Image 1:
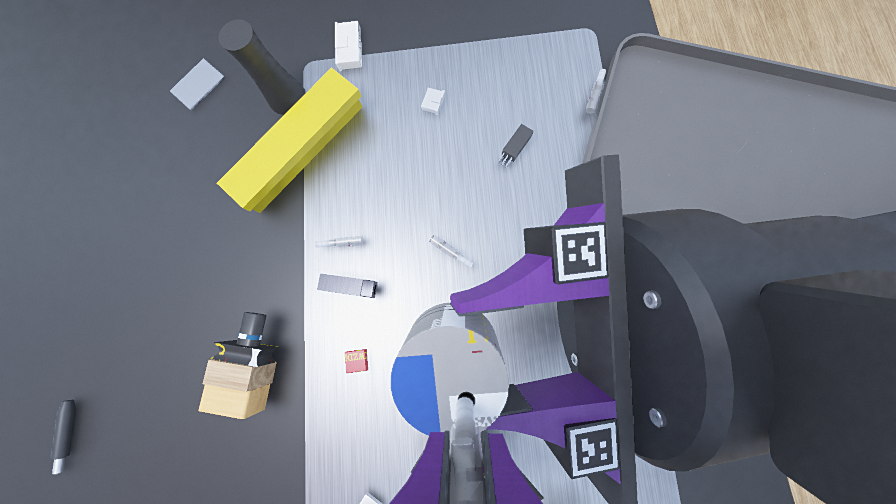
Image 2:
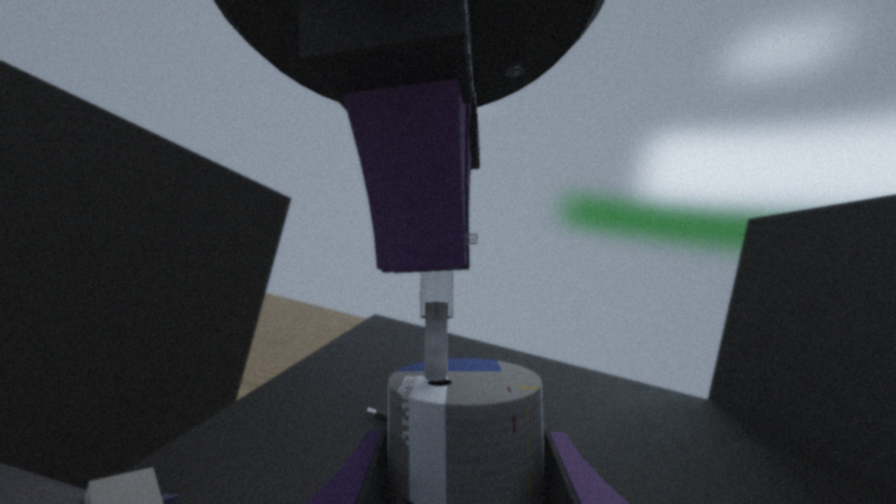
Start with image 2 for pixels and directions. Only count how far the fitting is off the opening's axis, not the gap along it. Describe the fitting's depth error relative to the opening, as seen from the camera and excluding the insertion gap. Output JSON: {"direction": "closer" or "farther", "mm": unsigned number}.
{"direction": "farther", "mm": 0.6}

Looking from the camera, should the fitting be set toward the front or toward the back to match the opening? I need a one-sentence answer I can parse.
It should be set toward the front.

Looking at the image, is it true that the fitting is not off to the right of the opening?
Yes
